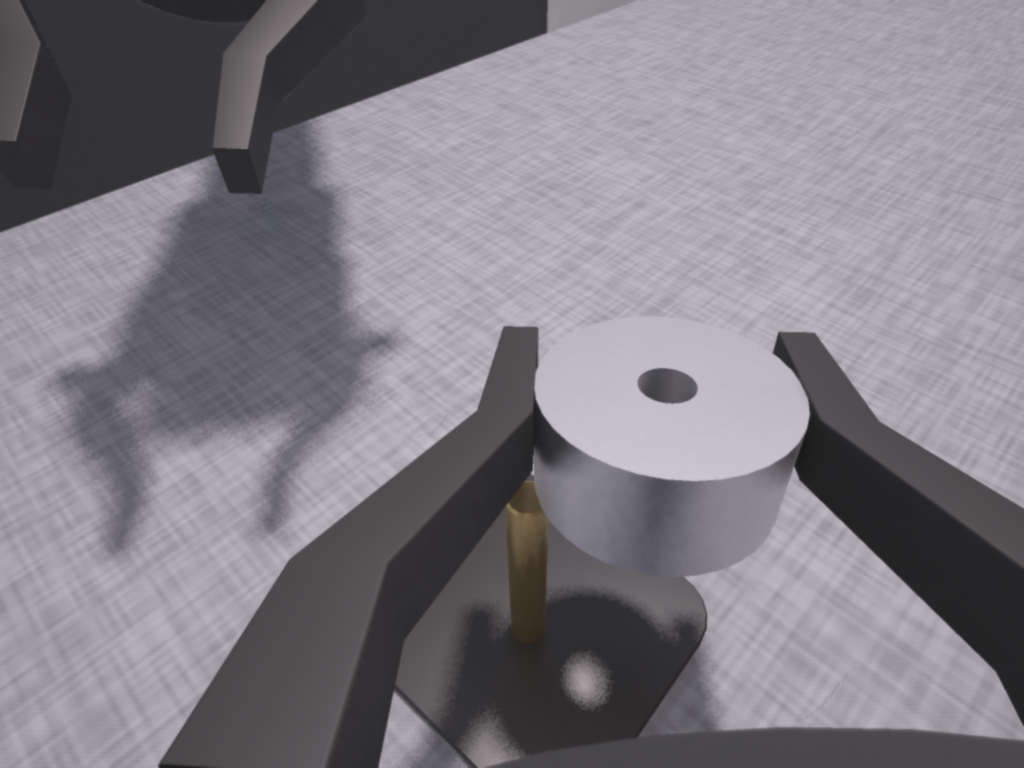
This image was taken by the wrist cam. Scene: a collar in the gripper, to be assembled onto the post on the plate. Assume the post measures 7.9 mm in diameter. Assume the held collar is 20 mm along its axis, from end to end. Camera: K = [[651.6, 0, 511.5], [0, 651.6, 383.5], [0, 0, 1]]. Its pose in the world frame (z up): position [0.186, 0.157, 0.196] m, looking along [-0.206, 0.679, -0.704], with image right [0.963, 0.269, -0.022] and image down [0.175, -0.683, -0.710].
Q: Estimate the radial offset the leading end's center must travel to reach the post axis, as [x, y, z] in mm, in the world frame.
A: [-20.6, -4.5, 0.0]

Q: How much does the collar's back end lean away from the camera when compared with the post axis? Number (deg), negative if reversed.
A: +8

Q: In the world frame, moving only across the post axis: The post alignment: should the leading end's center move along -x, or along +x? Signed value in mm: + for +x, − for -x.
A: -20.6

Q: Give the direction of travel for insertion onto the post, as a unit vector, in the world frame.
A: [0.00, 0.00, -1.00]
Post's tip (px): [526, 497]
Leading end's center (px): [652, 478]
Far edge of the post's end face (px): [529, 481]
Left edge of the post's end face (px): [507, 494]
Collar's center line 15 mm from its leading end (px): [663, 409]
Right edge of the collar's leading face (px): [776, 491]
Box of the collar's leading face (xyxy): [534, 404, 777, 577]
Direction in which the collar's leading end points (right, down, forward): [0.02, 0.80, 0.60]

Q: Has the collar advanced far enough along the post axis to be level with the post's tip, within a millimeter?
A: No
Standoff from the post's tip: 6.5 mm
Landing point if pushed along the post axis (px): [647, 501]
